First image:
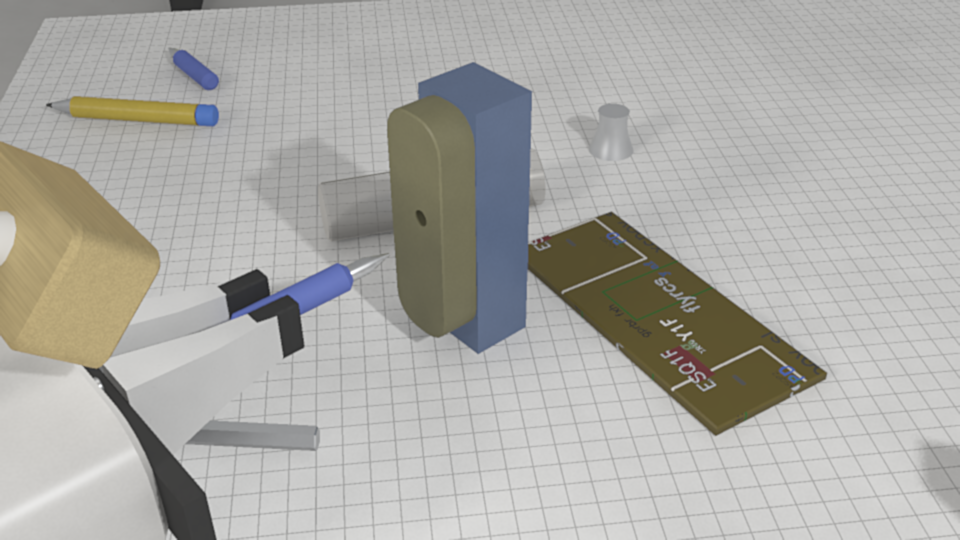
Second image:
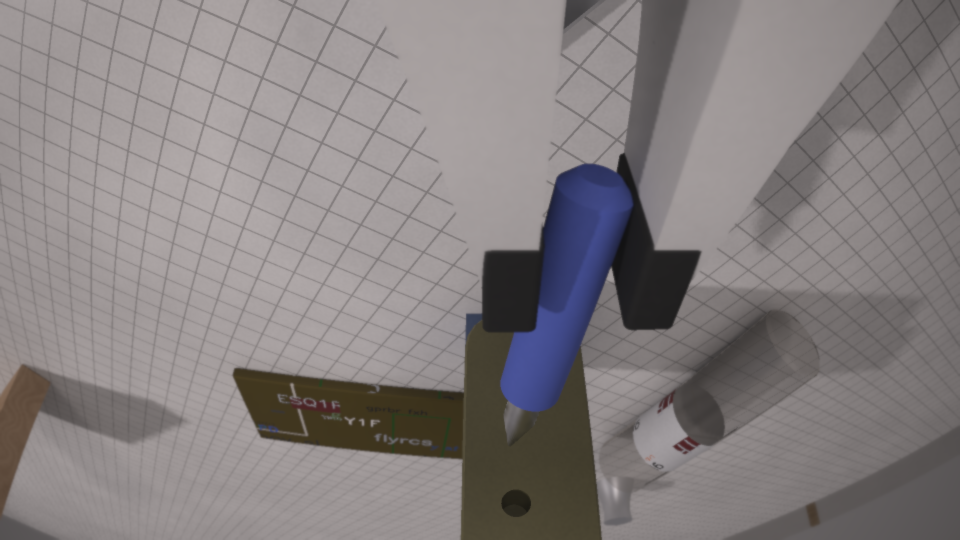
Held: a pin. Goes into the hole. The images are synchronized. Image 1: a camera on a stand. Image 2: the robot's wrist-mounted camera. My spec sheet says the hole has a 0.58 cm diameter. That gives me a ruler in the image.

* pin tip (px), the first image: [389, 254]
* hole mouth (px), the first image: [420, 218]
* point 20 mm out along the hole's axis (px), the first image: [370, 241]
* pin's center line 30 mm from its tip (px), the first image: [304, 296]
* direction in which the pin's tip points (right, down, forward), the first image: [0.84, -0.44, 0.31]
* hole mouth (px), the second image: [516, 503]
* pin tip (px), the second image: [509, 444]
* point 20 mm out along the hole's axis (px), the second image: [521, 465]
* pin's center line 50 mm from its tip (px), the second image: [592, 200]
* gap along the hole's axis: 14.2 mm
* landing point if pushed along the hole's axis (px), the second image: [507, 472]
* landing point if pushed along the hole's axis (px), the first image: [424, 237]

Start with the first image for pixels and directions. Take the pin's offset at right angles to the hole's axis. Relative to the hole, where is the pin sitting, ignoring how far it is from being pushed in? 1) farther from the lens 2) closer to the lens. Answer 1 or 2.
1

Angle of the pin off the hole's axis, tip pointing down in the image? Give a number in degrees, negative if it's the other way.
-1

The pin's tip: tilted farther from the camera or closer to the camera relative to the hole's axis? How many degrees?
closer, 14°

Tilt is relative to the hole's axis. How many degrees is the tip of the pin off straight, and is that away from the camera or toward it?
14°, toward the camera
